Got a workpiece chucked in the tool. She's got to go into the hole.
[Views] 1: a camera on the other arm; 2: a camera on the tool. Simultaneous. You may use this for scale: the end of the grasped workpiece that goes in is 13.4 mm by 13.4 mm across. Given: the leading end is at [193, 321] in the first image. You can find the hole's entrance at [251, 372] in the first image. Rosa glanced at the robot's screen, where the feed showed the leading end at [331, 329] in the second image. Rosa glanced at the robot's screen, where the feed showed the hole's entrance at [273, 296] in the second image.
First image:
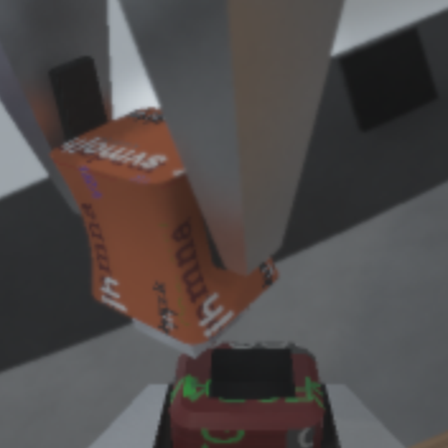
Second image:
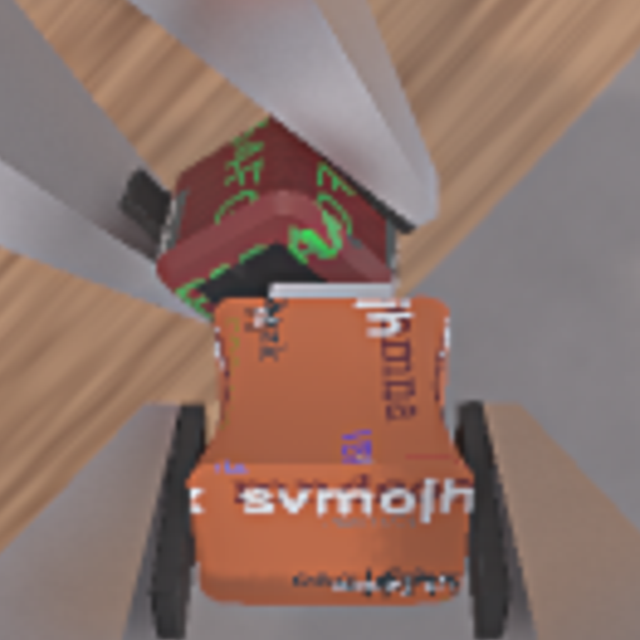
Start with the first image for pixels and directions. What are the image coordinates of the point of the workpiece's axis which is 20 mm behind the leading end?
[166, 216]
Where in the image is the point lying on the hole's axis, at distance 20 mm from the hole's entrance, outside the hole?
[252, 270]
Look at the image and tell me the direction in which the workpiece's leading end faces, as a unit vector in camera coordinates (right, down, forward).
[0.15, 0.93, 0.34]
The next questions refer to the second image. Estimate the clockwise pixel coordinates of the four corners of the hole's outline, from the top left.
[193, 287], [278, 240], [353, 304], [268, 347]
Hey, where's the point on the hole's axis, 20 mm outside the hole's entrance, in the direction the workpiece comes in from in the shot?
[257, 424]
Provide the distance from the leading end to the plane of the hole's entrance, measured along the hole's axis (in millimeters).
10
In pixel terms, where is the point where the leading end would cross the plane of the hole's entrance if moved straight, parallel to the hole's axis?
[336, 267]
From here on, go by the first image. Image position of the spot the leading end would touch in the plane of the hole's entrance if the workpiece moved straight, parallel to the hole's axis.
[195, 370]
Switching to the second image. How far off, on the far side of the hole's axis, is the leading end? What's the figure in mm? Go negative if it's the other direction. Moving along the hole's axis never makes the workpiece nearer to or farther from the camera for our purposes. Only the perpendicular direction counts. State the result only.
-6
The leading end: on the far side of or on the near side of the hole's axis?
Near side
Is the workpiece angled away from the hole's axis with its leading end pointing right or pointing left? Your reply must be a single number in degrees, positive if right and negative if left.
-2
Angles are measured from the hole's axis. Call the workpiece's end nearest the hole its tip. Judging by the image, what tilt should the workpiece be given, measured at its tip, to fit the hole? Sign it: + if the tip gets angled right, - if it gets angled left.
2°
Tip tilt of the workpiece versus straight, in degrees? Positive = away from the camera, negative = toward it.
+10°
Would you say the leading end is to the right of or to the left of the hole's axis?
Right
